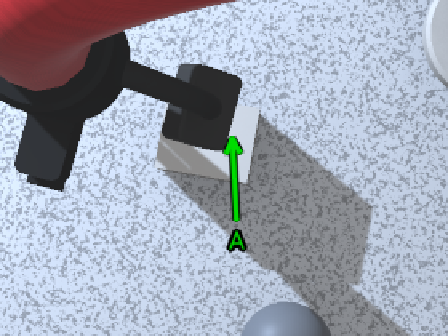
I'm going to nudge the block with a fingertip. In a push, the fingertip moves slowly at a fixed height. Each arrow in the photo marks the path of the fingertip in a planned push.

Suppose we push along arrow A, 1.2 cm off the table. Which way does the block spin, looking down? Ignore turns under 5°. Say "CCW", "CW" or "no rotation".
CCW
